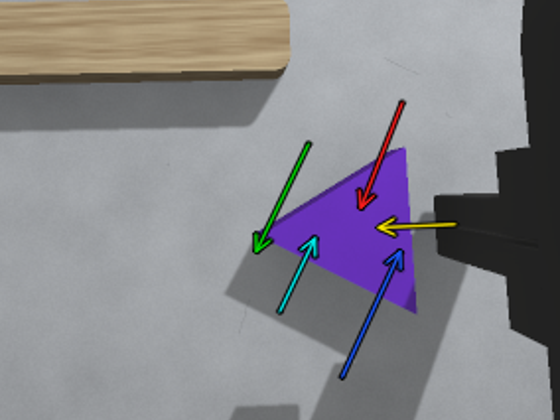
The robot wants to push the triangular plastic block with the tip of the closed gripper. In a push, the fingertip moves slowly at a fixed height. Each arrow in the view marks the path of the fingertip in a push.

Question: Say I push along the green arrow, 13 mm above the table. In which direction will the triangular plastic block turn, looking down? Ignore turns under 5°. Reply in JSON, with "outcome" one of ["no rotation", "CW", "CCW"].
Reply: {"outcome": "CCW"}
